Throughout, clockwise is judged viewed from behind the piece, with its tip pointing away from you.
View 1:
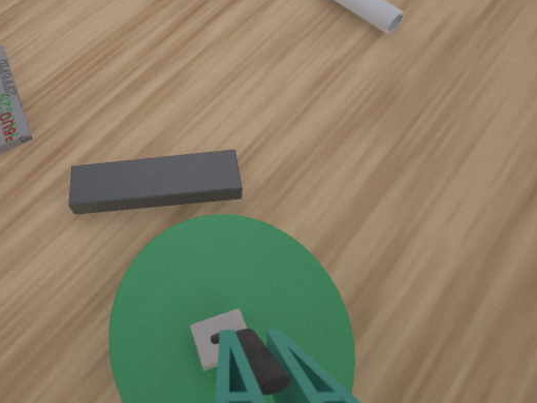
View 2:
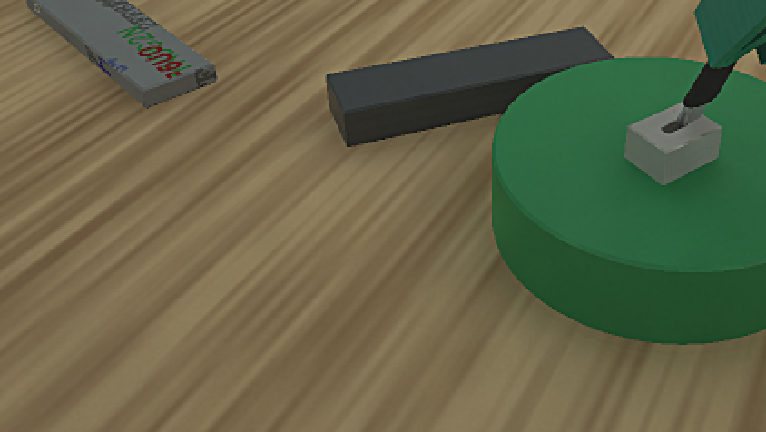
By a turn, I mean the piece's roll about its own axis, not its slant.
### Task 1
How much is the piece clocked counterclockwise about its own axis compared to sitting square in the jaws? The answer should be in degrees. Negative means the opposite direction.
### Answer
+20

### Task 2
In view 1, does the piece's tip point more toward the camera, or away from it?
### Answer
away

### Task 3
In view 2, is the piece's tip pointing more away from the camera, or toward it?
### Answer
away
